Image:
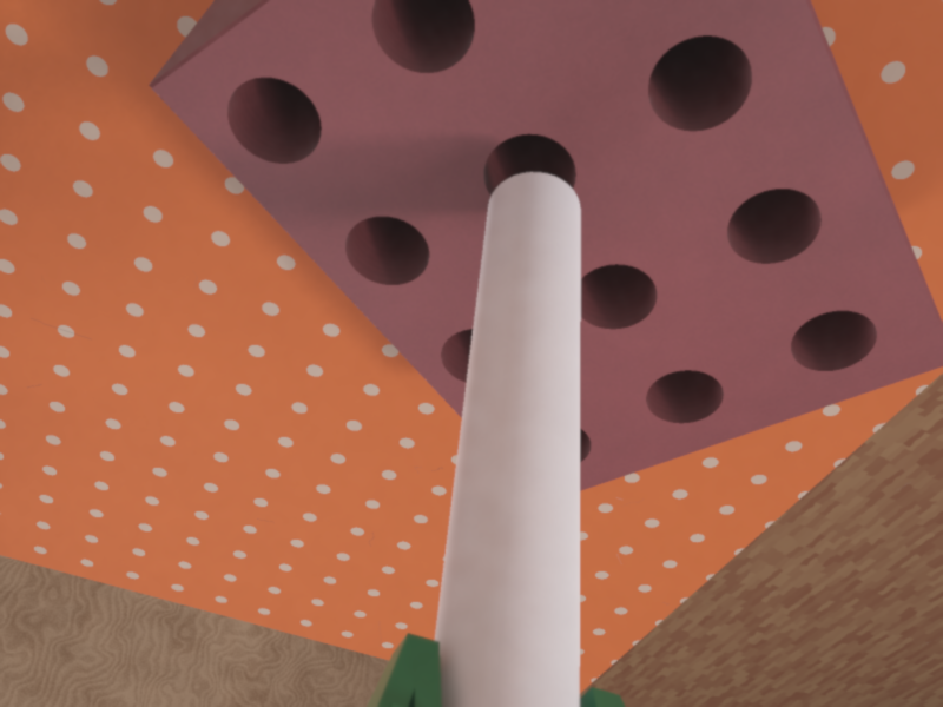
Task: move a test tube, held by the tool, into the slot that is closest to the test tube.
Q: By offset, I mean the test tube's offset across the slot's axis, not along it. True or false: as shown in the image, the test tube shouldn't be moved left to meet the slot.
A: False

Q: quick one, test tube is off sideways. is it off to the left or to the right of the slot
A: to the right

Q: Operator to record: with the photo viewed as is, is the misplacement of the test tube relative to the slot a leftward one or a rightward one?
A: Rightward

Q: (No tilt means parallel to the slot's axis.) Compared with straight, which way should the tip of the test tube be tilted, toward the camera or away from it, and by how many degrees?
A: Away from the camera, 3°

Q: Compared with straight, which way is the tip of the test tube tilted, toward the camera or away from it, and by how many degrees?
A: Toward the camera, 3°
